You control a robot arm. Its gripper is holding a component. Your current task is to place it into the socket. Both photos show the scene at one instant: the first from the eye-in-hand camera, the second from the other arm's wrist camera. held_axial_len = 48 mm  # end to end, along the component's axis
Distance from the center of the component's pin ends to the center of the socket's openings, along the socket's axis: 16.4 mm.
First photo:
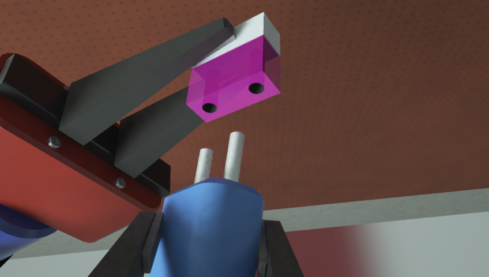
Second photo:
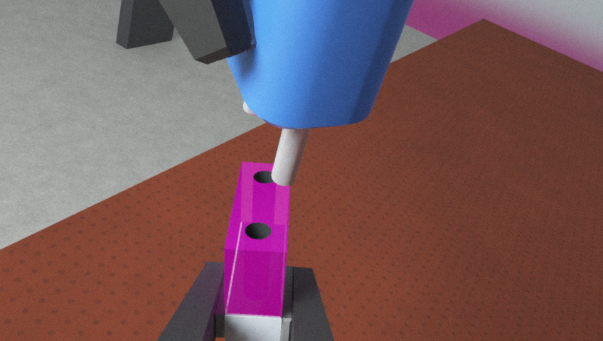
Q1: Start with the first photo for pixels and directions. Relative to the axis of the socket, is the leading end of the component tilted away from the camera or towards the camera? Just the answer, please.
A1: towards
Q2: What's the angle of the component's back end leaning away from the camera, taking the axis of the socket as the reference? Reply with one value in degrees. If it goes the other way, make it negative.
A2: 13
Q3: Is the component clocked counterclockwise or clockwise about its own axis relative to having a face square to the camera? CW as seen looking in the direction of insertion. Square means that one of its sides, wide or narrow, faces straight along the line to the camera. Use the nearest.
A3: clockwise
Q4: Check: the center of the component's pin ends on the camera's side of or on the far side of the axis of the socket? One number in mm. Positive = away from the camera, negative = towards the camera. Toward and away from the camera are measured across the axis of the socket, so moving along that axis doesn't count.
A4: 2.7
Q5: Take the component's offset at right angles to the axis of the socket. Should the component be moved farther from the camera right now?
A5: No
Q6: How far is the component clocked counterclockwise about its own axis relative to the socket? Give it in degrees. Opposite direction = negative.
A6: 22
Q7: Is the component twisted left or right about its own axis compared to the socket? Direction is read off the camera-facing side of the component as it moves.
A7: left
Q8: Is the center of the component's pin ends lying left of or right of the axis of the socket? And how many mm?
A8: left, 2.3 mm
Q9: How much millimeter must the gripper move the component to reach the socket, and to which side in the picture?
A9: 2.3 mm to the right
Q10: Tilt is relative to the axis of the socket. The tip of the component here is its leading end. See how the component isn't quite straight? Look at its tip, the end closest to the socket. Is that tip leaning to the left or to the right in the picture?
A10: Right
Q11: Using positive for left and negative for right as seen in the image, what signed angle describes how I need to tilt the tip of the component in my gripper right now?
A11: 4°
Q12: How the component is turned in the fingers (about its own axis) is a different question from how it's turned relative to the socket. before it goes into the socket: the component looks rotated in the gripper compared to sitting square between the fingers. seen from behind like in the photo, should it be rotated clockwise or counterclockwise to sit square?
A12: counterclockwise
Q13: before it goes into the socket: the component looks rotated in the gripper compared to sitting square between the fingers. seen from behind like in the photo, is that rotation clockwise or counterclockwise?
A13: clockwise
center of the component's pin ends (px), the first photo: [221, 142]
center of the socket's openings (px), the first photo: [232, 98]
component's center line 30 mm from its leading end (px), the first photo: [205, 236]
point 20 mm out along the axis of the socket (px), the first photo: [228, 146]
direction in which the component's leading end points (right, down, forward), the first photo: [0.13, -0.91, 0.40]
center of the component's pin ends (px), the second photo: [267, 142]
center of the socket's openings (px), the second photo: [261, 201]
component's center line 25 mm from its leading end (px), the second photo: [294, 23]
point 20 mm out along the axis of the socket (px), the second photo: [265, 116]
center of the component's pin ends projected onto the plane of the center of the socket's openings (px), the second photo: [264, 212]
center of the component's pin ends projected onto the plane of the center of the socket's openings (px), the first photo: [225, 103]
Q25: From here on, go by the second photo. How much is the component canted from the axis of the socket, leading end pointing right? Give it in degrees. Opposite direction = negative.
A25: -7
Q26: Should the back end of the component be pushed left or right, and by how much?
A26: Left, 7°
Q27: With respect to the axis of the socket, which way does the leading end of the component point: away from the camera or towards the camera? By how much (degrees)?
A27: away, 12 deg
